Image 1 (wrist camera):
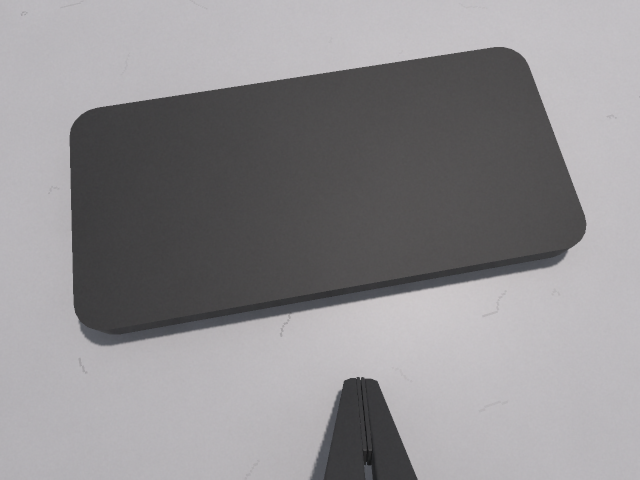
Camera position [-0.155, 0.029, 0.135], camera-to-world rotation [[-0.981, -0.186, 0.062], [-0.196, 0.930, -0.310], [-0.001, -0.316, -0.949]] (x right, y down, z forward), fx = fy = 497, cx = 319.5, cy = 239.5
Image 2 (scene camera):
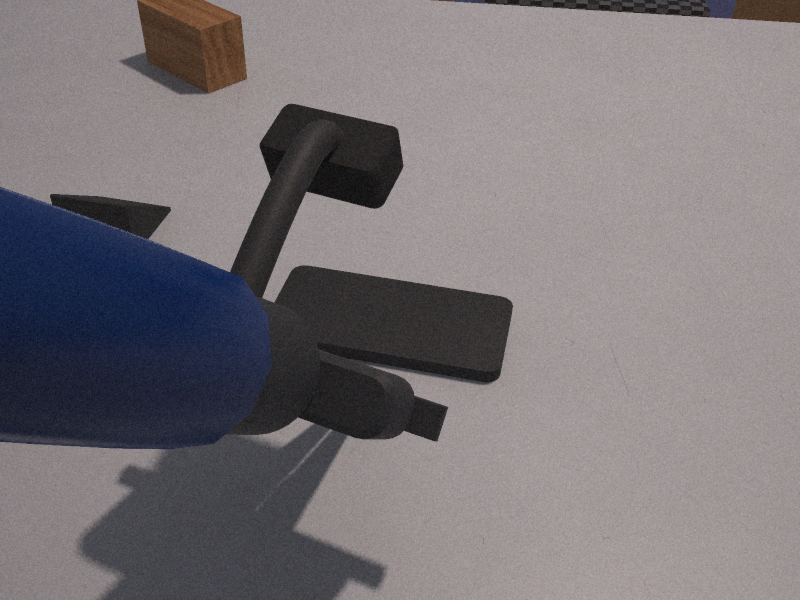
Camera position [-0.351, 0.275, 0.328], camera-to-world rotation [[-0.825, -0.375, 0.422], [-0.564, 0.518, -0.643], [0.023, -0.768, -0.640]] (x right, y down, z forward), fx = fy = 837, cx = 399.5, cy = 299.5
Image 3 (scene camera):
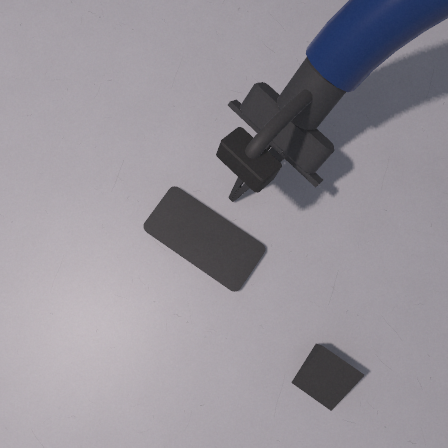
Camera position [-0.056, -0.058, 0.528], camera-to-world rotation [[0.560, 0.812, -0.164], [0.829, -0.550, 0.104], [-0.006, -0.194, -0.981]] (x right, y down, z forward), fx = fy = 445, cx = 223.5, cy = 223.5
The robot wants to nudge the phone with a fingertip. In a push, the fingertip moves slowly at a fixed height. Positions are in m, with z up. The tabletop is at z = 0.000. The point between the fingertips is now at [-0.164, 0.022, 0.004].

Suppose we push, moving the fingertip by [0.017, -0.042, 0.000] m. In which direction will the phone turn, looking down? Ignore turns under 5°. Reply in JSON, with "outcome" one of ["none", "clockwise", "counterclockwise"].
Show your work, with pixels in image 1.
The push goes from [360, 384] to [324, 217].
In image 1, it goes mostly up.
The center of mass is at [319, 181].
The push's line passes through the center of mass.
Pushing up, through the center of mass, slides it with almost no turn.
Answer: {"outcome": "none"}
